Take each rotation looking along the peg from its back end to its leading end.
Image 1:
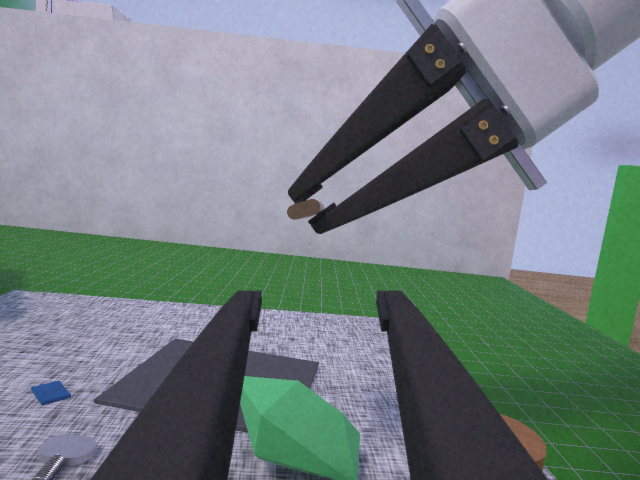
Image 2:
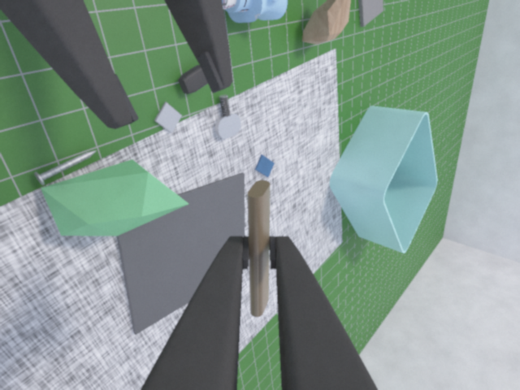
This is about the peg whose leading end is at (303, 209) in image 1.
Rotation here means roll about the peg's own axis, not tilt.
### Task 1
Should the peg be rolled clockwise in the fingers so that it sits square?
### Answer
yes
